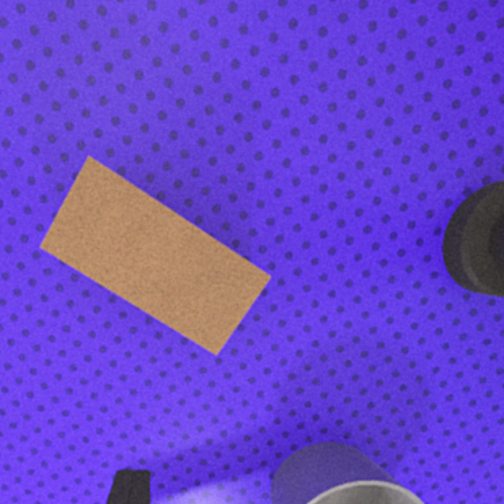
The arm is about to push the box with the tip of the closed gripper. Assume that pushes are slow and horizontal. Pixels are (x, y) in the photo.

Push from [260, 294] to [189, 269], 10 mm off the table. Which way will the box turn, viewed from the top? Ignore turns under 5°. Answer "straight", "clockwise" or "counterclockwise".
straight
